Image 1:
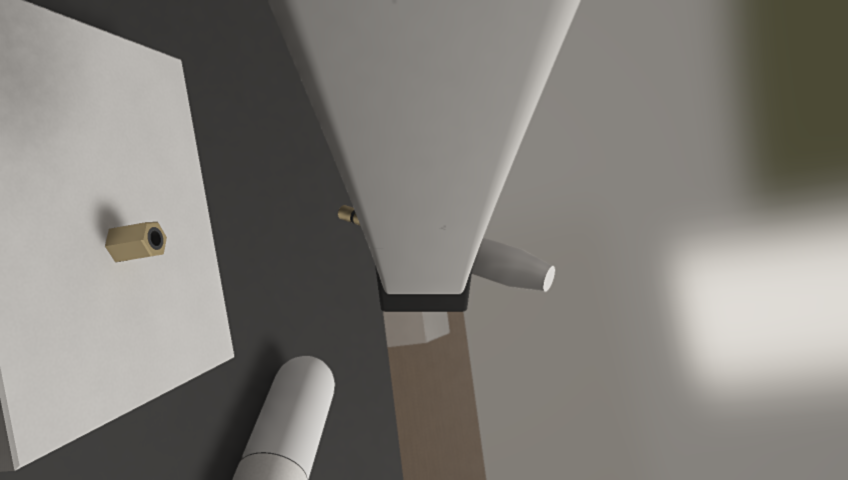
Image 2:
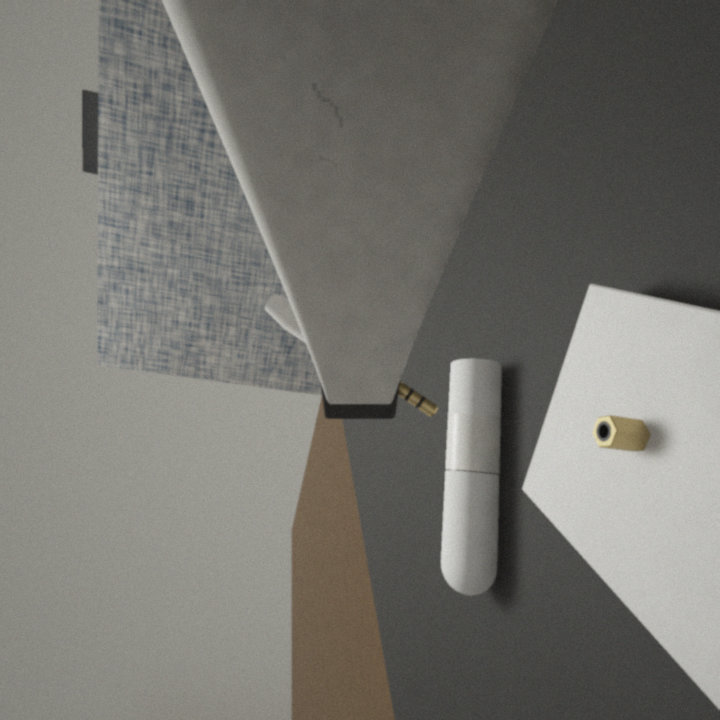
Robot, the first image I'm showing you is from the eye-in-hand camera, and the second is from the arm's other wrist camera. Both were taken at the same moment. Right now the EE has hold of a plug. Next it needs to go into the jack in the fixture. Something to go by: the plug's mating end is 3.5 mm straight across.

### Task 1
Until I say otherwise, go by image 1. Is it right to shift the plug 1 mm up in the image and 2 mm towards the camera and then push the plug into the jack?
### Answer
No. Swing the plug's back end 21 degrees up in the image and 22 degrees away from the camera, pivoting on its tip. Then make that move, and slide it straight in.
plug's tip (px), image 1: (341, 211)
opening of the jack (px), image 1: (155, 238)
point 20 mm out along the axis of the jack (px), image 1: (225, 226)
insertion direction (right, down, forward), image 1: [-0.97, 0.15, 0.21]
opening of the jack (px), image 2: (603, 431)
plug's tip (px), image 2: (435, 412)
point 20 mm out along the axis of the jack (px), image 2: (540, 422)
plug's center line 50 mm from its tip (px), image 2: (279, 307)
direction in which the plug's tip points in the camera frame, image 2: [0.83, 0.55, -0.09]
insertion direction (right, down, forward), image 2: [0.97, 0.15, 0.21]
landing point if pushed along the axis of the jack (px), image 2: (599, 434)
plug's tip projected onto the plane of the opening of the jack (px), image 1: (160, 242)
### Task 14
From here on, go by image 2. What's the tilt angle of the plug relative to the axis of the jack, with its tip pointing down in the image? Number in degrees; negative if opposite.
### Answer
+26
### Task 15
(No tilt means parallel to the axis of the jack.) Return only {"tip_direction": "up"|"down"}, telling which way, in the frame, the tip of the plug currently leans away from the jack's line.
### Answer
{"tip_direction": "down"}
